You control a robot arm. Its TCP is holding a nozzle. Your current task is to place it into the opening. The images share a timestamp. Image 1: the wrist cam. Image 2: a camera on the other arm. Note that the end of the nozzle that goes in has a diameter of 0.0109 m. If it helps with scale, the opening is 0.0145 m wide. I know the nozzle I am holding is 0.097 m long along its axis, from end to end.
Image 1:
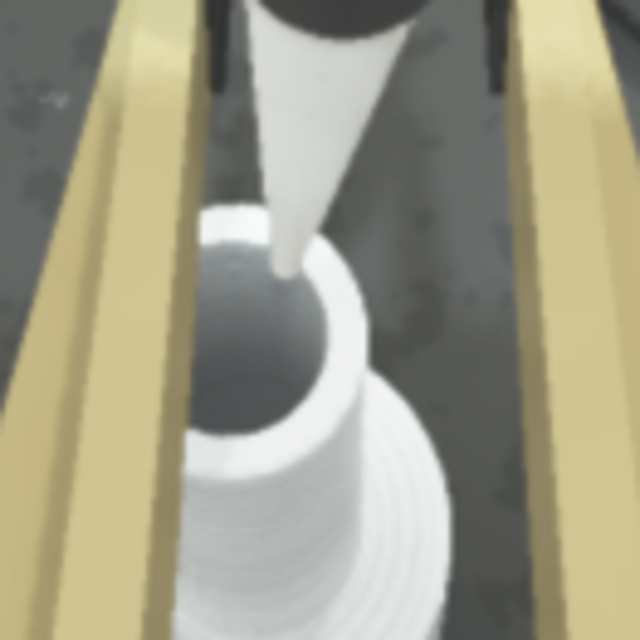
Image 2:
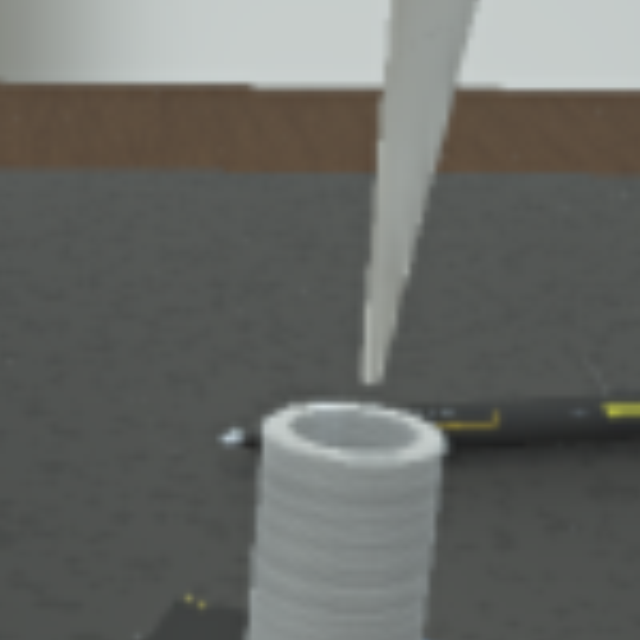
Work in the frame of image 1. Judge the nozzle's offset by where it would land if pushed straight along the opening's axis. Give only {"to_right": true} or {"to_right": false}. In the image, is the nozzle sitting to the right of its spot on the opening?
{"to_right": true}

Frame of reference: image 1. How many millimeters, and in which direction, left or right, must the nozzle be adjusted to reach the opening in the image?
4.5 mm, left

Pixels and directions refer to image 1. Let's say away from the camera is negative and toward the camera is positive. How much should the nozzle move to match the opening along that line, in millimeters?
+3.5 mm

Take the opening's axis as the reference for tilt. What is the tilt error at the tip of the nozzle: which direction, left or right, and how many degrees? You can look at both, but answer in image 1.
Left, 4°

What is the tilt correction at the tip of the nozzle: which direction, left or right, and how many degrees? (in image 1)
Right, 4°
